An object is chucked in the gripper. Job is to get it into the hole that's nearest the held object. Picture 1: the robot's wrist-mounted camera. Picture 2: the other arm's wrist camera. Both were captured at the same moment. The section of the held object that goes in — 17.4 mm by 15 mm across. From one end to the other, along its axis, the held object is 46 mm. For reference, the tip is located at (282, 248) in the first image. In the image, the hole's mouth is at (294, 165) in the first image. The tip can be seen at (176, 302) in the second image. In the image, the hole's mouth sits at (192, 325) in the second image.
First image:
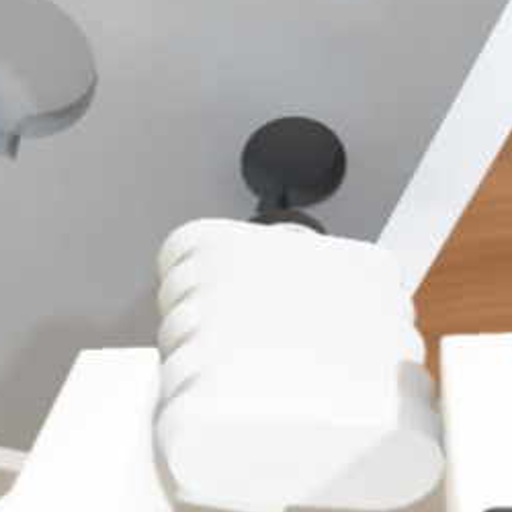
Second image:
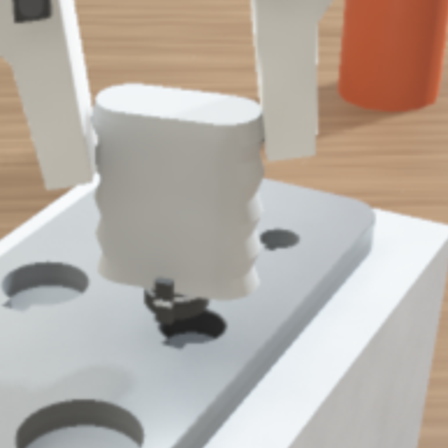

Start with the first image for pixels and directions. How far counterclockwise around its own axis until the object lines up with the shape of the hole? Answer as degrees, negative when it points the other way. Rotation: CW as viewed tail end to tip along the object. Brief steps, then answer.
Across its tip, its midline runs from (236, 241) to (326, 255)
Matched to the hole, that would run from (238, 234) to (324, 261)
So it's rolled about 10° counterclockwise
Answer: -10

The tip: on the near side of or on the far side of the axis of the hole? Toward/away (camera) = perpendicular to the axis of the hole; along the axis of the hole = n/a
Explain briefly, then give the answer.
The first image: tip at (282, 248), hole at (294, 165)
The second image: tip at (176, 302), hole at (192, 325)
Let g be the gap along the axis, d the offset away from the first image's camera, and s the offset to the right in the first image
s ≈ -3.8 mm
In the first image it looks 11.9 mm out along the axis: 0.51 g + 0.86 d + 0.02 s = 11.9
In the second image it looks 5.0 mm out along the axis: 0.85 g - 0.52 d + 0.02 s = 5.0
Solving: g = 10.6 mm, d = 7.6 mm
Answer: Far side
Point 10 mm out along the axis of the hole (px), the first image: (300, 200)
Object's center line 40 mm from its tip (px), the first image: (307, 432)
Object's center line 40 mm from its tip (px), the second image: (177, 131)
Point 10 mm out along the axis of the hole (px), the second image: (192, 287)
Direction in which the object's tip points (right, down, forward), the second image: [0.00, 0.78, 0.62]
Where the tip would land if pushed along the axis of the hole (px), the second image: (176, 342)
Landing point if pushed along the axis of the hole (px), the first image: (276, 209)

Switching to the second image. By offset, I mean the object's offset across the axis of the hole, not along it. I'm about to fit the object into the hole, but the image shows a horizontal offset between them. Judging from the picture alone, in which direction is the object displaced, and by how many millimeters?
Left, 3.6 mm.

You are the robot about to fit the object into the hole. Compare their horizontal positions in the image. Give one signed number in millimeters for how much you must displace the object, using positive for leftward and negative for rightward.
-3.6 mm
